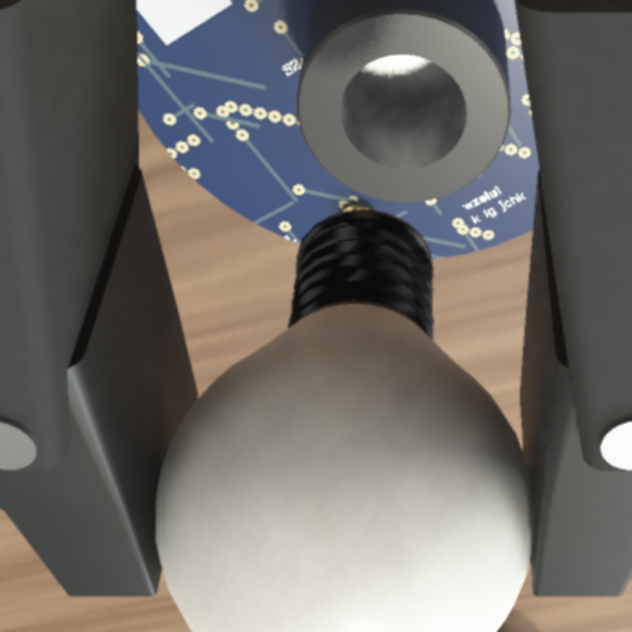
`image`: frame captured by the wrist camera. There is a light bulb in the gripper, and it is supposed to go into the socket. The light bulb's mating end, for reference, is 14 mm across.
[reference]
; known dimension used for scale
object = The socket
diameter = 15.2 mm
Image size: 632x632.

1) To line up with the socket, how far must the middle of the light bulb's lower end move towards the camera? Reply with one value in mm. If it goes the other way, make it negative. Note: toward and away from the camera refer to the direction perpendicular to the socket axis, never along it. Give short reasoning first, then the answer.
Leading end at (366, 261), socket at (403, 114)
Gap along the axis ≈ 29.6 mm
Pushed straight in, it lands at (377, 103)
Its miss has a component of 8.8 px nearer to the camera
Scale that way ≈ 7.54 px/mm
Offset = 8.8 / 7.54 = 1.2 mm
Answer: -1.2
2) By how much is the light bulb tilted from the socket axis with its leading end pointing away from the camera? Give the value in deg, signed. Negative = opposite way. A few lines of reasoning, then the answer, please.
If it were straight, the light bulb would be seen about 39° from end-on
It's seen about 40° from end-on
Its back end leans 40 - 39 = 1° further from the camera, so its leading end points nearer to the camera
Answer: -1
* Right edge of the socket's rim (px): (466, 119)
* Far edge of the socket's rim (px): (400, 168)
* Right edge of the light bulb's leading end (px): (432, 265)
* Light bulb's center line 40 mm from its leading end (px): (341, 600)
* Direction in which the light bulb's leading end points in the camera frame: [0.00, -0.77, 0.64]
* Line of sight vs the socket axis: 31°
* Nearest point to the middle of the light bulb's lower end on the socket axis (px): (397, 272)
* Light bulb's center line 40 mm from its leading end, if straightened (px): (341, 590)
